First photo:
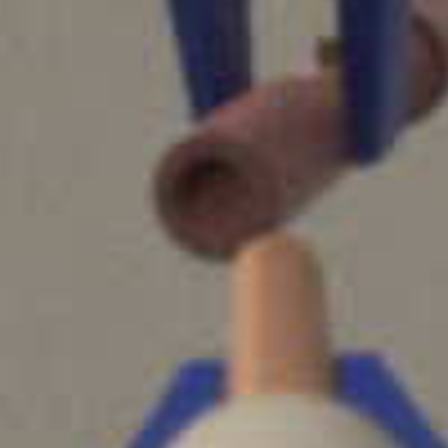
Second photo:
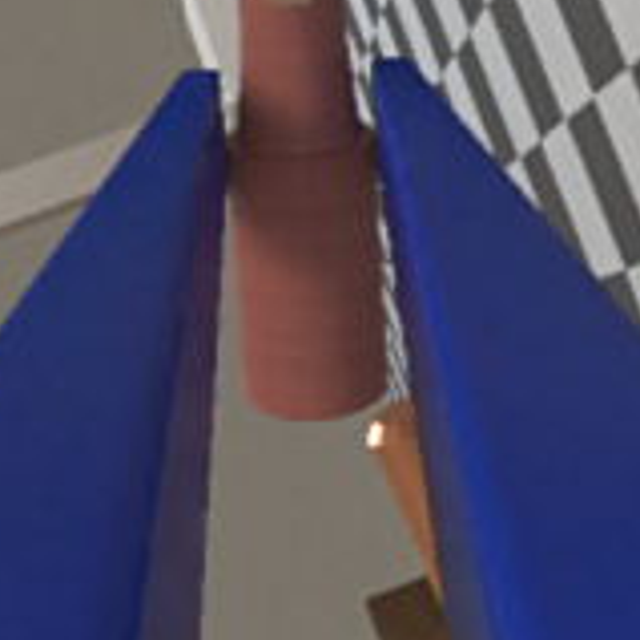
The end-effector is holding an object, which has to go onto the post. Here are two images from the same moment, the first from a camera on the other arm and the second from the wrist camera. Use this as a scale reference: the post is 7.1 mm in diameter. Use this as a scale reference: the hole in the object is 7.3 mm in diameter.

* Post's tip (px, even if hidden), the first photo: [278, 275]
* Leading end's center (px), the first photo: [214, 199]
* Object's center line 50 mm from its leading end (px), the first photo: [389, 65]
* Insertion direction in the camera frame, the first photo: [0.00, 0.24, -0.97]
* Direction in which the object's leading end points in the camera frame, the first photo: [-0.33, 0.32, -0.89]
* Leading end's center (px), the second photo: [316, 390]
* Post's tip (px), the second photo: [402, 409]
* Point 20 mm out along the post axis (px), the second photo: [302, 184]
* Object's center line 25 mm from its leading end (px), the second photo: [295, 75]
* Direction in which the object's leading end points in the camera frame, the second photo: [0.06, 0.97, 0.23]
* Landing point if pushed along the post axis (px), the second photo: [347, 458]
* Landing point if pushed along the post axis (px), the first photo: [212, 214]

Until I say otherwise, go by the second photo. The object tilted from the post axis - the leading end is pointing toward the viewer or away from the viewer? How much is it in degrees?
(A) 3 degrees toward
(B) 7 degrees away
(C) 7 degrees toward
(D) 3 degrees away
B

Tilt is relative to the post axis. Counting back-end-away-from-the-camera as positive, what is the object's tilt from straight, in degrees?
-7 degrees

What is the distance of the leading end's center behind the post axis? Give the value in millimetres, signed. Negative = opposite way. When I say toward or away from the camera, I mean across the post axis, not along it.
-5

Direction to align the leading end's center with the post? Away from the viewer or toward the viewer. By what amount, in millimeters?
Away, 5 mm

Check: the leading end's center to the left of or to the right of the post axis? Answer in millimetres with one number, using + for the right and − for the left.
-6

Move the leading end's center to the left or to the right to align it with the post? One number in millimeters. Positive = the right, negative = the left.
6

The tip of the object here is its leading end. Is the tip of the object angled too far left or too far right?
Too far left
